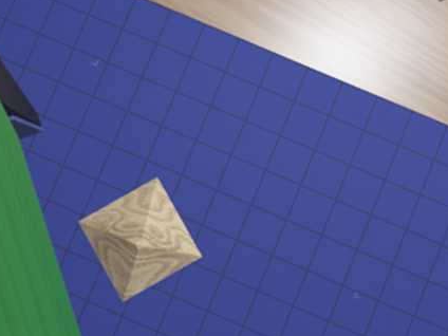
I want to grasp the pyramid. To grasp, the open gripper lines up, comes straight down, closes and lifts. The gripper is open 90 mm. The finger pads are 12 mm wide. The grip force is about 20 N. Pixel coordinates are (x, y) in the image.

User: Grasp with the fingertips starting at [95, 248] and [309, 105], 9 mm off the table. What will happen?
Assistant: It slips out of the fingers as they lift.
